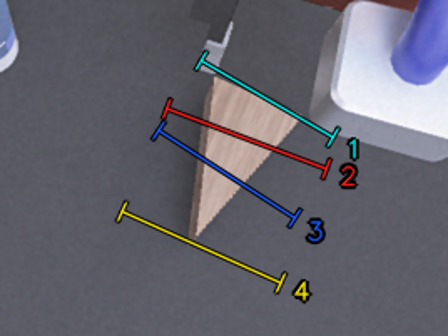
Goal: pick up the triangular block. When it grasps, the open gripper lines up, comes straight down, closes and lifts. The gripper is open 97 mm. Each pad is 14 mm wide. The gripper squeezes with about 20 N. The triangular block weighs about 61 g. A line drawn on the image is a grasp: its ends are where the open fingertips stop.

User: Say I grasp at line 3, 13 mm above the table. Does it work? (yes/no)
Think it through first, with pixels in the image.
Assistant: Open fingertips: (158, 130) and (294, 218)
Way in: clear.
The fingers overlap it by 23 mm from their tips.
Width at the pads: 33 mm
Once gripped, the pads press on it about 15° from head-on.
Weight: about 61 g
Center of mass: (232, 148), 15 mm horizontally from the middle of where it's gripped
The pads can hold that.
Answer: yes
